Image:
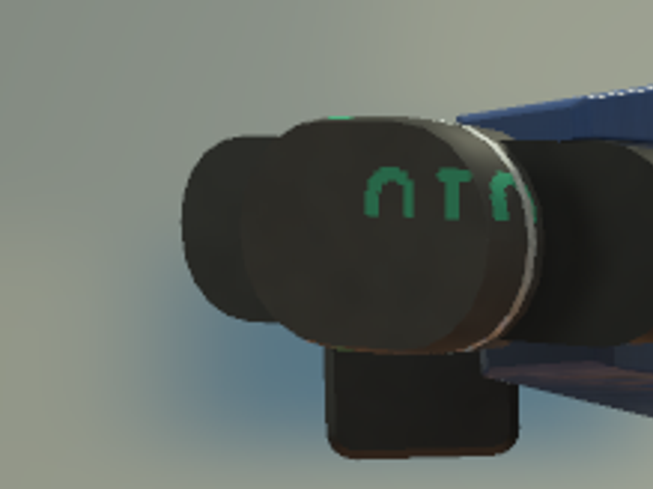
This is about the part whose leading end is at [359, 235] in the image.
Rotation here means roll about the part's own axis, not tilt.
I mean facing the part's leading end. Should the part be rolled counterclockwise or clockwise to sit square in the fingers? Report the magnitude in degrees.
counterclockwise, 7°
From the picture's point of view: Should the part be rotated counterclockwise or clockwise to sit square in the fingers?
counterclockwise
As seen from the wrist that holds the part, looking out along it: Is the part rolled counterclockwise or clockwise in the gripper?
counterclockwise
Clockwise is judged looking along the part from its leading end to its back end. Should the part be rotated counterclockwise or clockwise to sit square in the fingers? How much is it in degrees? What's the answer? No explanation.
counterclockwise, 7°
